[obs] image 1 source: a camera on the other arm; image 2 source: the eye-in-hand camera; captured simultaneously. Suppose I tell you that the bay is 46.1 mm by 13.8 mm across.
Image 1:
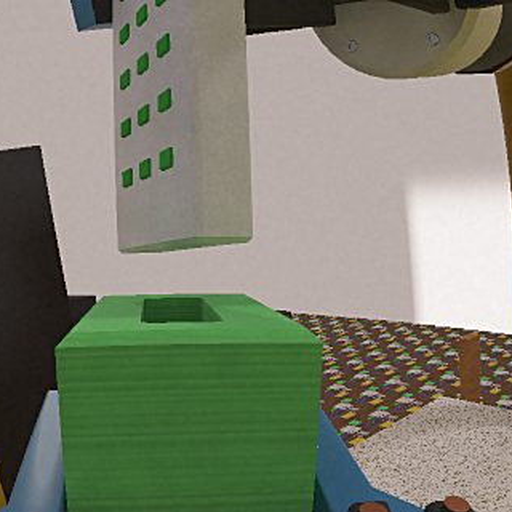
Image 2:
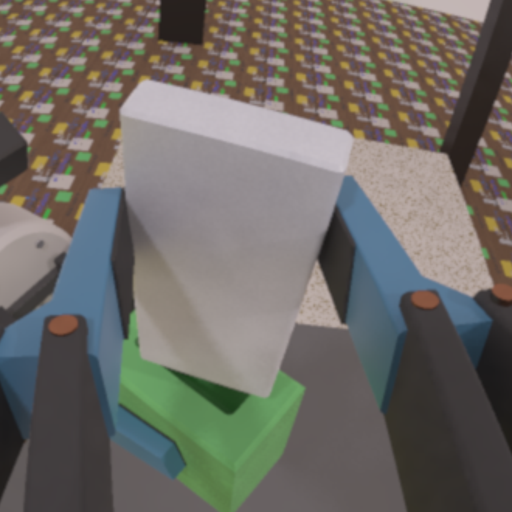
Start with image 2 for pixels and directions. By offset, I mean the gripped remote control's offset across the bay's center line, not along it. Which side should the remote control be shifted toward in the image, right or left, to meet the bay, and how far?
Left, 5.8 mm
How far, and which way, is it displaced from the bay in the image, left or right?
5.8 mm right
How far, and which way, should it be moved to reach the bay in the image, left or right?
5.8 mm left
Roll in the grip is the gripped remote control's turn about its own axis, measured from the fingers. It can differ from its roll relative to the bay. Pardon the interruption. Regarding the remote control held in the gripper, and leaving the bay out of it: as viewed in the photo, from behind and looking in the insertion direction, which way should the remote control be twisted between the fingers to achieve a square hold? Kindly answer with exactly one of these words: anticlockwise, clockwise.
anticlockwise
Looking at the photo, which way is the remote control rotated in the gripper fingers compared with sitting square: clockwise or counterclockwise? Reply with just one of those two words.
clockwise
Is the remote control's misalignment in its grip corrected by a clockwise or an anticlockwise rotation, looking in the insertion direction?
Anticlockwise
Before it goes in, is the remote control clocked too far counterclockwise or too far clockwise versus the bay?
counterclockwise
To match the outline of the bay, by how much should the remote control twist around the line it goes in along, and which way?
Clockwise, 22°.
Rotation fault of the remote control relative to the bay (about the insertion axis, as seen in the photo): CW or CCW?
CCW
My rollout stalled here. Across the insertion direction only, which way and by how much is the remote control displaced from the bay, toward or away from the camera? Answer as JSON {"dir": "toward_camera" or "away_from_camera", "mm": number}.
{"dir": "toward_camera", "mm": 5.7}
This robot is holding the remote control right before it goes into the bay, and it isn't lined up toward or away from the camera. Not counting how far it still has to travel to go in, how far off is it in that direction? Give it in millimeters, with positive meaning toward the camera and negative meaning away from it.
+5.7 mm
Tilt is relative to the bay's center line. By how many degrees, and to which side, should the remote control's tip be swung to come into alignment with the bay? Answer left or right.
3 degrees, right
